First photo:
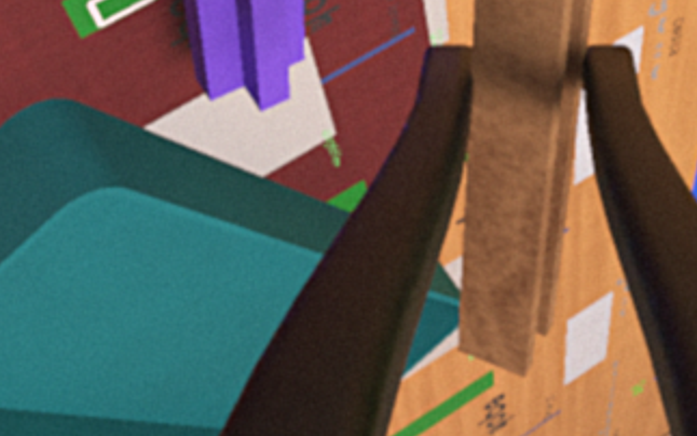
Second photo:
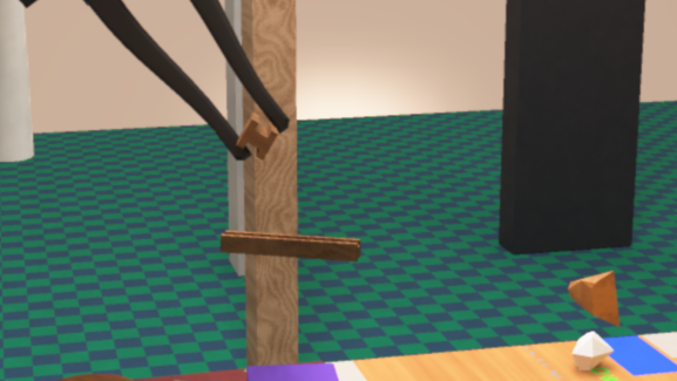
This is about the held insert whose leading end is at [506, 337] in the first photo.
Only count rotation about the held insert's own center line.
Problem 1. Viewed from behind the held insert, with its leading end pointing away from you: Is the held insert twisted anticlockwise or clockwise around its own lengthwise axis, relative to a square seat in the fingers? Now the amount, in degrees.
23.2° clockwise

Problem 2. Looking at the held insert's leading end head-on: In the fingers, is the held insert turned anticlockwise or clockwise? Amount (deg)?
23.2° anticlockwise

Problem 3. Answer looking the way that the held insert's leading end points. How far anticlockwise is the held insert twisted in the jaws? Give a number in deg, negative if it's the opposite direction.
-23.2
